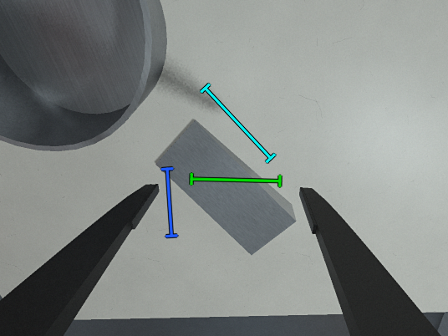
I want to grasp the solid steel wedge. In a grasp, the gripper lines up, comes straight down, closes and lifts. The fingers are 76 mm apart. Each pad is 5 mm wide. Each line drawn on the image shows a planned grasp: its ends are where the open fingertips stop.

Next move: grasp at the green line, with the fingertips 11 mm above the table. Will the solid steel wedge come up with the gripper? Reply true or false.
false
